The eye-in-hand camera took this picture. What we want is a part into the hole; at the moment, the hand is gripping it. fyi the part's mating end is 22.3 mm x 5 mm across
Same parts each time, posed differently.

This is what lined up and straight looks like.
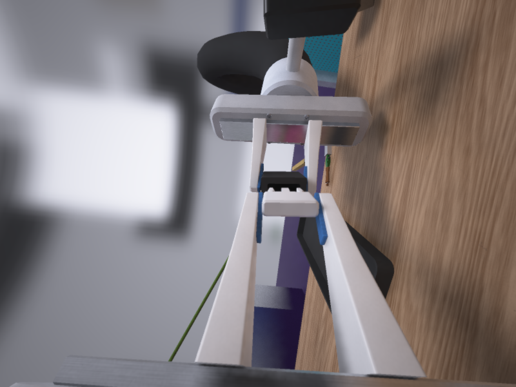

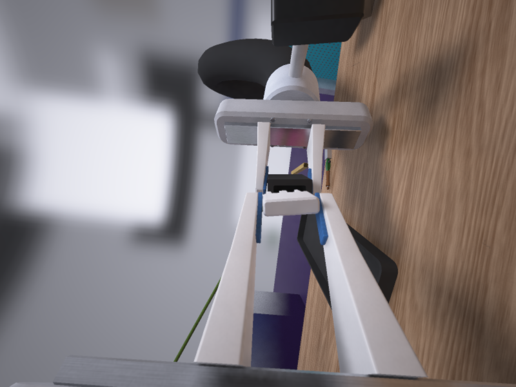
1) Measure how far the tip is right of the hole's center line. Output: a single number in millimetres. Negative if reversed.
-6

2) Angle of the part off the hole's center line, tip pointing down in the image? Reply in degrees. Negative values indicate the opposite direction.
3

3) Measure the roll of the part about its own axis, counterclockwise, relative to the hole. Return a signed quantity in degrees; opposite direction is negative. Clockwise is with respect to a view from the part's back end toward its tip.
4

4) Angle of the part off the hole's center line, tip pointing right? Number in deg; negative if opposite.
-2

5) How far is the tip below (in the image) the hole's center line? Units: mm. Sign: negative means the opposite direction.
1

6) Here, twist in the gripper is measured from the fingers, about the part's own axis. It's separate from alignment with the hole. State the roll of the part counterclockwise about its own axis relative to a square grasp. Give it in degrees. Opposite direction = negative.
4
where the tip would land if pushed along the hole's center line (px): (281, 190)

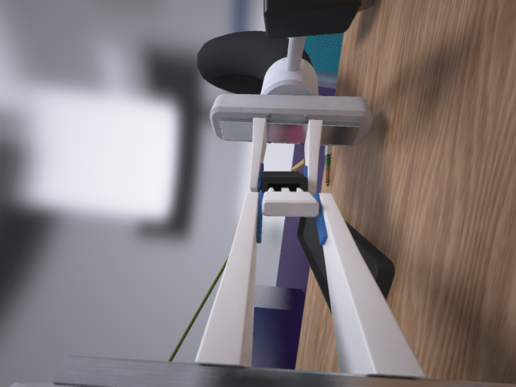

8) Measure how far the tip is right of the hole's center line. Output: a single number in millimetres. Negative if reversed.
0

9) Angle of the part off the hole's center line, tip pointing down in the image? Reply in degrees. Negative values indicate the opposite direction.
0

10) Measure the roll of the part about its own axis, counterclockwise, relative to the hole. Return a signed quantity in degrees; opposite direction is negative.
0

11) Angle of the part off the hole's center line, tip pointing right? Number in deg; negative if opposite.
0

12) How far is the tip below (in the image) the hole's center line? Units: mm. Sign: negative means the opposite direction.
0

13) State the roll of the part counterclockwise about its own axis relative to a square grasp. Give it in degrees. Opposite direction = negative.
0
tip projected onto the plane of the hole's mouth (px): (283, 188)

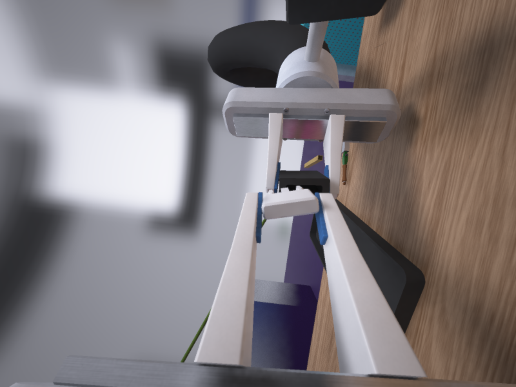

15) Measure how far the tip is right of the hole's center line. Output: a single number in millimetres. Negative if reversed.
-12

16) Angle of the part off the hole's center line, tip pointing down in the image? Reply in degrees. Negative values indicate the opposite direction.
1

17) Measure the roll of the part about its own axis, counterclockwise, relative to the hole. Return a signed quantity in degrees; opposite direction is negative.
9

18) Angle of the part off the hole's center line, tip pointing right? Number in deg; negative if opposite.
-2

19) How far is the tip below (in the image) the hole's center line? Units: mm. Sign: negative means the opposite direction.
1

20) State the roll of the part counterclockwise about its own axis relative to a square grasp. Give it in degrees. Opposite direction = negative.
9
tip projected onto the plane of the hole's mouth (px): (284, 191)

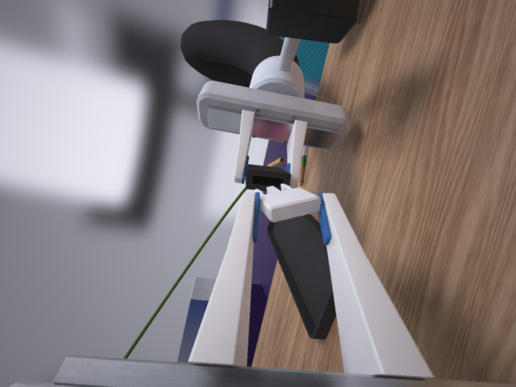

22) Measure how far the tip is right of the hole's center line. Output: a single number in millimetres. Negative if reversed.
-1

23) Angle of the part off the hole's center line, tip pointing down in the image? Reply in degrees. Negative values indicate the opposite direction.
-1

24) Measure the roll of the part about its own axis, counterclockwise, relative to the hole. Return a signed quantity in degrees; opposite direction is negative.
15

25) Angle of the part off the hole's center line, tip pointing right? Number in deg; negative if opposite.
-10

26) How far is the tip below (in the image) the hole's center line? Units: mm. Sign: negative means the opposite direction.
3

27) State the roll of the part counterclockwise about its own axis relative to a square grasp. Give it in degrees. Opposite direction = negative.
8
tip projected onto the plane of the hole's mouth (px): (266, 184)

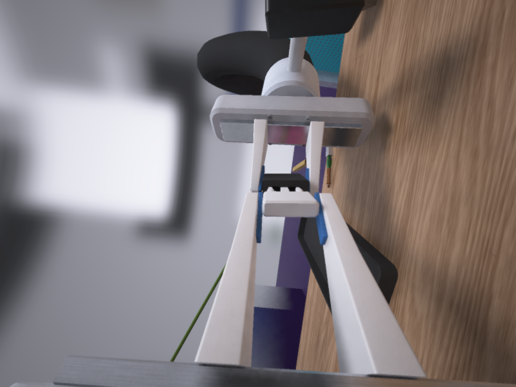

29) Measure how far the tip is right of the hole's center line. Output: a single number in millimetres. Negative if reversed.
-2

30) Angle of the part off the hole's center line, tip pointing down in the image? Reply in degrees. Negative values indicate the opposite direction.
-1

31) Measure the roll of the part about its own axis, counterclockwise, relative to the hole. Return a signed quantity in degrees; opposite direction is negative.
0

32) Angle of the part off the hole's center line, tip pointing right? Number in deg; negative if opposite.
-1

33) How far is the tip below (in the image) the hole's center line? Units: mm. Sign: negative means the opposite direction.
-2

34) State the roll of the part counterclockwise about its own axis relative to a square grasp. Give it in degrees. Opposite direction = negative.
0
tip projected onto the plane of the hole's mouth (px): (283, 188)

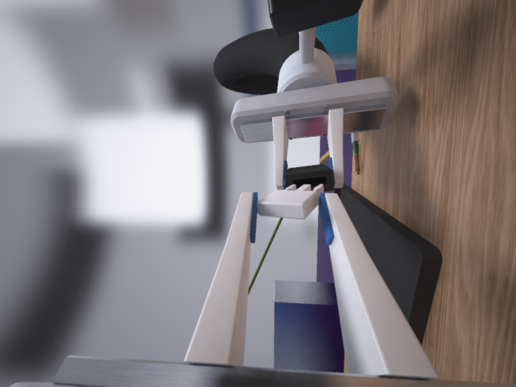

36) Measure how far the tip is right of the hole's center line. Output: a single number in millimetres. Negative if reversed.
-2

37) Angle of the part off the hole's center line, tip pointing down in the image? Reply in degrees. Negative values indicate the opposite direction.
-5

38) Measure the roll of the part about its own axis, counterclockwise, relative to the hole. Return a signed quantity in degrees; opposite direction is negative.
-1

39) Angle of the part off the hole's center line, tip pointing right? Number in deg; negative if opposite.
21

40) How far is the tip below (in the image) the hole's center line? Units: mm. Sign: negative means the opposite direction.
0

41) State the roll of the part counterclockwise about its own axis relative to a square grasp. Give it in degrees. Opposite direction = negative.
9
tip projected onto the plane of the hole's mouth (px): (306, 183)

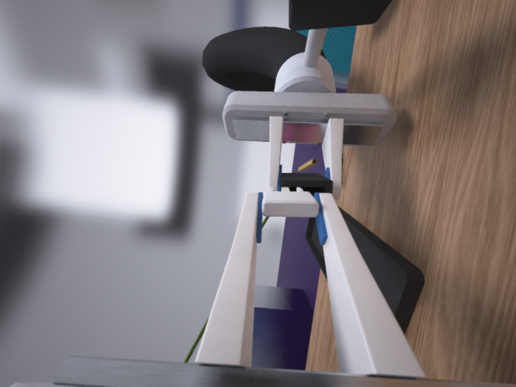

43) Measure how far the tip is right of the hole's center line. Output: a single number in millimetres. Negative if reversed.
-15

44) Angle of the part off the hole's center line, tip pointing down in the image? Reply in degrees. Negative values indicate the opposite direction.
-1

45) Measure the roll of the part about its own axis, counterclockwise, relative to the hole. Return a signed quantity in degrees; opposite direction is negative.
0

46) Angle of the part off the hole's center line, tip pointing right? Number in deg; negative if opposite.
0

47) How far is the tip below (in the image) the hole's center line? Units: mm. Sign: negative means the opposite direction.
-1

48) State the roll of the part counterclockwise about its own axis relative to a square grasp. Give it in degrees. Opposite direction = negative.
0
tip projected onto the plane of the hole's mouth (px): (284, 190)
